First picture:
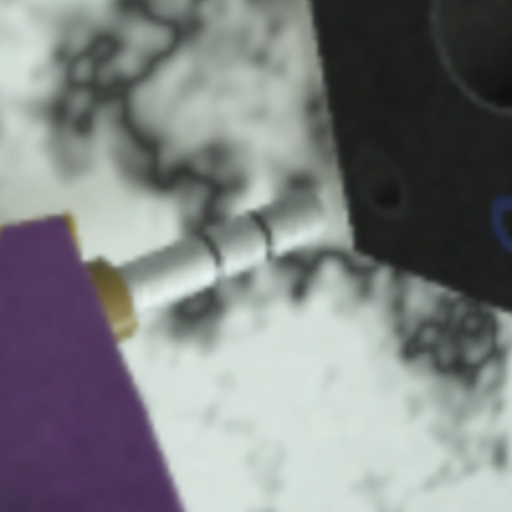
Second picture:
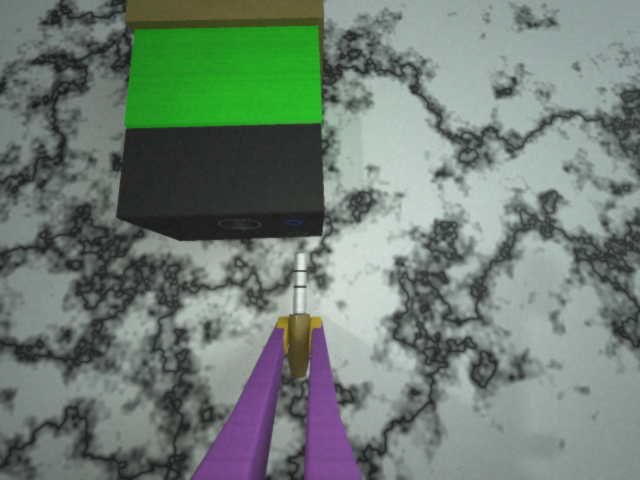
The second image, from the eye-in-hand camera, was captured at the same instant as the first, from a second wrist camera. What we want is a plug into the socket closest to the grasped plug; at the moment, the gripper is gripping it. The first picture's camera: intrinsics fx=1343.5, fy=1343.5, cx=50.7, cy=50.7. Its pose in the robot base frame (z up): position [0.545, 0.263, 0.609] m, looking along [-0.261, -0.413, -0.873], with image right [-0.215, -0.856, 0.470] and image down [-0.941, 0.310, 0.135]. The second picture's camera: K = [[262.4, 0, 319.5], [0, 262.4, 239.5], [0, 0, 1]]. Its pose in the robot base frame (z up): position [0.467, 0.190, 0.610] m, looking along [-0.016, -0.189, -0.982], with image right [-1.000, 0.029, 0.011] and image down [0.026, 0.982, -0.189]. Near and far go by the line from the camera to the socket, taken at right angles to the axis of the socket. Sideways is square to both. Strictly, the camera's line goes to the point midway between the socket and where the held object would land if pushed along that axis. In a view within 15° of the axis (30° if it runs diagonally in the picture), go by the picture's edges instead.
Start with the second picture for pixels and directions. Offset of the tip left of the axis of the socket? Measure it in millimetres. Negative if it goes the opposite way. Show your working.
Tip at [300, 252], socket at [297, 233]
Gap along the axis ≈ 8.9 mm
Pushed straight in, it lands at [300, 234]
Its miss has a component of 2.1 px right
Scale that way ≈ 2.0 px/mm
Offset = 2.1 / 2.0 = 1.0 mm
Answer: -1.0
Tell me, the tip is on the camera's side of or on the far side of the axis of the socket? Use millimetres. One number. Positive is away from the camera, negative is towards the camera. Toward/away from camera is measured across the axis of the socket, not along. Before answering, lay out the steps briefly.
The second picture: tip at [300, 252], socket at [297, 233]
The first picture: tip at [315, 211], socket at [380, 183]
Let g be the gap along the axis, d the offset away from the second picture's camera, and s the offset to the right in the second picture
s ≈ 1.1 mm
In the second picture it looks 9.2 mm out along the axis: 0.98 g + 0.21 d = 9.2
In the first picture it looks -0.4 mm across the axis (down is positive): -0.54 d + 0.84 s = -0.4
Solving: g = 8.9 mm, d = 2.5 mm
Answer: 2.5
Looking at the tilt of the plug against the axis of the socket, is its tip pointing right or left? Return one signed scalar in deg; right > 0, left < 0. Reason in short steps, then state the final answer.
Tip at [300, 252]
50 mm back along its center line: [298, 359]
If it were straight, that would be at [303, 358]
The difference has a component of 4.1 px left
At about 2.16 px/mm, that's 4.1 / 2.16 = 1.9 mm
Its back end leans asin(1.9 / 50) = 2° that way, so its tip points right
Answer: 2
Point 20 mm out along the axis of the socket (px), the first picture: [255, 243]
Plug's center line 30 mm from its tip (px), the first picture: [113, 297]
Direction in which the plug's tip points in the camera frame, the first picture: [0.86, -0.28, 0.42]
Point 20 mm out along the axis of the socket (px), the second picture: [298, 274]
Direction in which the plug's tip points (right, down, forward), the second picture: [0.00, -0.98, 0.19]
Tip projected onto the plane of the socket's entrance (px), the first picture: [368, 185]
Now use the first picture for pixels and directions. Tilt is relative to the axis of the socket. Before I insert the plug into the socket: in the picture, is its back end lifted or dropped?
Lifted
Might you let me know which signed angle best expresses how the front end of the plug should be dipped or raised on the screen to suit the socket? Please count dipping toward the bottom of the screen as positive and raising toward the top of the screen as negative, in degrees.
-2°
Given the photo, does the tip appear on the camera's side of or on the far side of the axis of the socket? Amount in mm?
Far side, 2.6 mm
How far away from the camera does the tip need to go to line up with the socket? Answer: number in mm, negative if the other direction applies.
-2.6
